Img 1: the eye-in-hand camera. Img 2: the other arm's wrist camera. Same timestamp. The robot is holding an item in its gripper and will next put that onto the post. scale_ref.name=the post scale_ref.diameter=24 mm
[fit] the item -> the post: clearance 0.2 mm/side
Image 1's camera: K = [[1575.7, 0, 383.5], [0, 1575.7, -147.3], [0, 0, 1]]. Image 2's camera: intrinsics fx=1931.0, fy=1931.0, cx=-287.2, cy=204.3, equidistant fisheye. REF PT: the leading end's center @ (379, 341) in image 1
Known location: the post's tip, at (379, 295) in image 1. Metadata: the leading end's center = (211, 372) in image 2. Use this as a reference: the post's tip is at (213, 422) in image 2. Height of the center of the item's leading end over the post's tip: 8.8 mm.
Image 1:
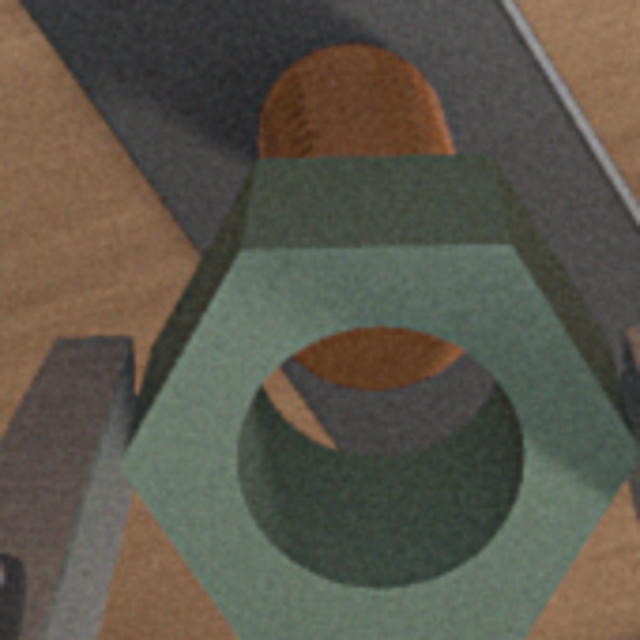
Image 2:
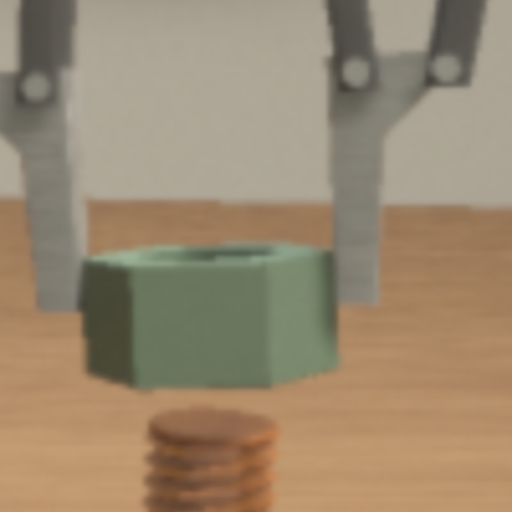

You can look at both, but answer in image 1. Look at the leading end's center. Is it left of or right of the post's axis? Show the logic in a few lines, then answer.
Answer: Leading end at (379, 341), post at (379, 295)
Gap along the axis ≈ 8.8 mm
Pushed straight on, it lands at (371, 295)
Its miss has a component of 8.4 px left
Scale that way ≈ 9.75 px/mm
Offset = 8.4 / 9.75 = 0.9 mm
Final answer: left
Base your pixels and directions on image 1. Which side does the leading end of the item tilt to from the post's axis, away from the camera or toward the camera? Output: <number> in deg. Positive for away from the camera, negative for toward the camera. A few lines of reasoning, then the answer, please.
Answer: If it were straight, the item would be seen about 32° from end-on
It's seen about 28° from end-on
Its back end leans 32 - 28 = 4° toward the camera, so its leading end points away from the camera
Final answer: 4
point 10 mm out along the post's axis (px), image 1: (389, 348)
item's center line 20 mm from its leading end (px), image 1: (380, 457)
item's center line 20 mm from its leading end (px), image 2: (207, 256)
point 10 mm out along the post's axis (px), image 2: (216, 365)
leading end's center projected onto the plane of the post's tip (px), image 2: (208, 422)
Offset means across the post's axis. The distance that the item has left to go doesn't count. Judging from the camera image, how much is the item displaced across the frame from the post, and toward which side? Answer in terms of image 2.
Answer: 0.9 mm toward the left
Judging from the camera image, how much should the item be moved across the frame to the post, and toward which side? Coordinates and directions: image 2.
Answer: 0.9 mm toward the right
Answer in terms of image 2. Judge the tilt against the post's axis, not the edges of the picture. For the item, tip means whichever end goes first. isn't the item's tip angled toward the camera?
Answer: yes
